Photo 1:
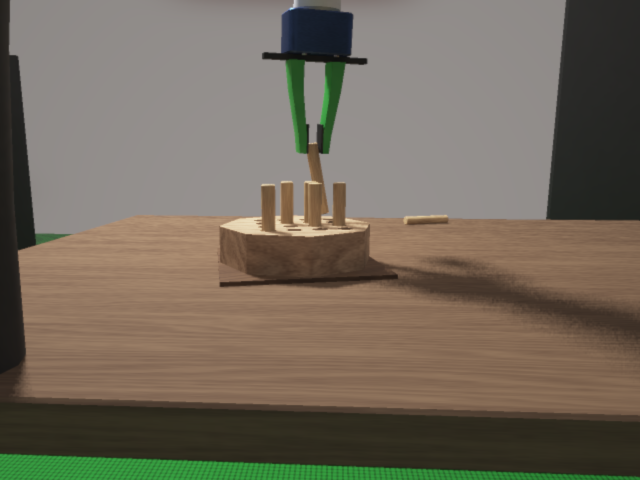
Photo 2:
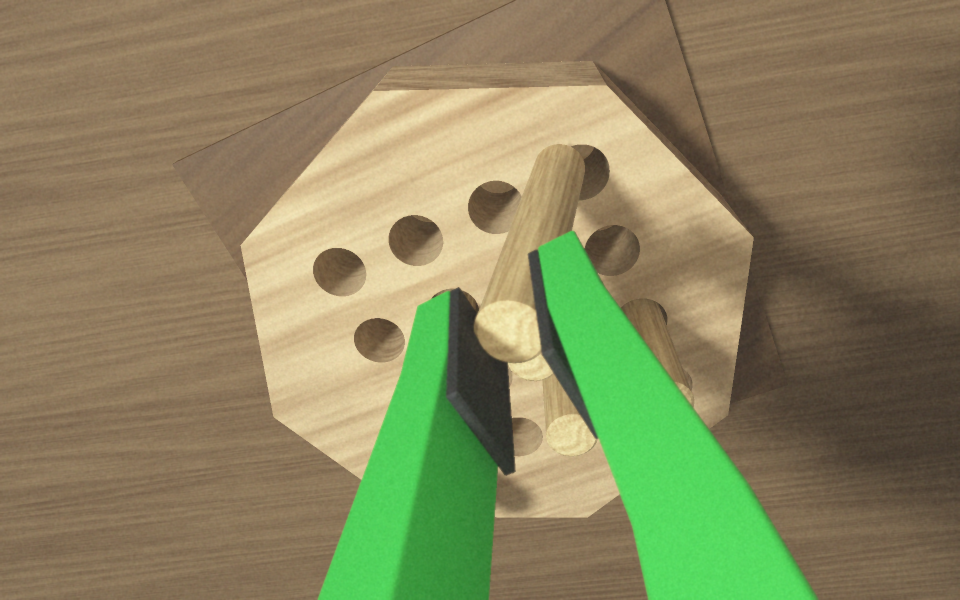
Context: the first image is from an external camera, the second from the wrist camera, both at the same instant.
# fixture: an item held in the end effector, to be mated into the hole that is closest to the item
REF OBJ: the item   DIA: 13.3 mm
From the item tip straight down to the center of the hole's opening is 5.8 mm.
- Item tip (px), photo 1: (323, 213)
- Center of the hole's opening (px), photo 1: (327, 219)
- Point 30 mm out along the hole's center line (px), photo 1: (328, 192)
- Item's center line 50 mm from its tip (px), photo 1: (315, 169)
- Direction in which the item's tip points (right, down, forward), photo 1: [0.17, 0.96, 0.22]
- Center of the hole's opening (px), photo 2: (580, 172)
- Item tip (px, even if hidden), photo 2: (559, 167)
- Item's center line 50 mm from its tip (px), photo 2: (533, 257)
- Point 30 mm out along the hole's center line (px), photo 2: (591, 211)
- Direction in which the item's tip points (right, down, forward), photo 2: [0.20, -0.52, 0.83]
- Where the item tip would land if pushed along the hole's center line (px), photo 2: (558, 160)
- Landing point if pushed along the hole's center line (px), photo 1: (323, 218)

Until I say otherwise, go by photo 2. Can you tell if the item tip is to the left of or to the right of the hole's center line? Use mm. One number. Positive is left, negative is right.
5

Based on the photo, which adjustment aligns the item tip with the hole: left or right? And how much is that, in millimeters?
Right, 5 mm

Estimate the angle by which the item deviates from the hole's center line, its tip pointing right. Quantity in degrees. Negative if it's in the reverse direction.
10

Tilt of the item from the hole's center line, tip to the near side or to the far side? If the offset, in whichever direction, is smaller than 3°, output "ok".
ok

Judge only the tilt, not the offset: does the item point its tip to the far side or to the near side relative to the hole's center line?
Near side

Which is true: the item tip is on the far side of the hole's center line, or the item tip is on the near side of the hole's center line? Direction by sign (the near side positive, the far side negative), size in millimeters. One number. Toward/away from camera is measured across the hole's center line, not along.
5

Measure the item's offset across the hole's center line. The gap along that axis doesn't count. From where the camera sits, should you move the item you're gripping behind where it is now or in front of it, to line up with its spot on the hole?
Behind
